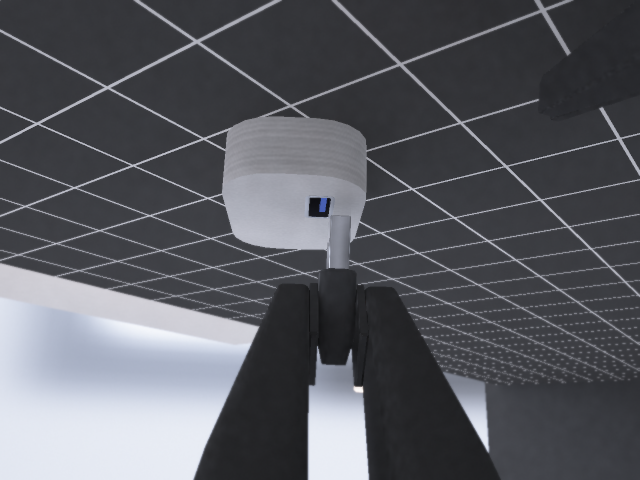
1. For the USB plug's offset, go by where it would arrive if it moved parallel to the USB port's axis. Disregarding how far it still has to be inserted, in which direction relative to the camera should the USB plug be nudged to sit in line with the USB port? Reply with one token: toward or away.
away

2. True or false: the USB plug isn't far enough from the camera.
True

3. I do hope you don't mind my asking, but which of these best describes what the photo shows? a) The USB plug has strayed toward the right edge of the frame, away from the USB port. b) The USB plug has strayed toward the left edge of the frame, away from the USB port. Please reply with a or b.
a

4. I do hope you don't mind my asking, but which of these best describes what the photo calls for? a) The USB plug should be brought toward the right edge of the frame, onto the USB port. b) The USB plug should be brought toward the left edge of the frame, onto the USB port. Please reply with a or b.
b

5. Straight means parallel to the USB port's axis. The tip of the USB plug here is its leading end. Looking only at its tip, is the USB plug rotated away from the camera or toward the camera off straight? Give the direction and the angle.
Toward the camera, 11°

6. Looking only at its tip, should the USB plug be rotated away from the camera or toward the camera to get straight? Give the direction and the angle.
Away from the camera, 11°

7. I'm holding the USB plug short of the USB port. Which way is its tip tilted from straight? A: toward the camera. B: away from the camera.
A
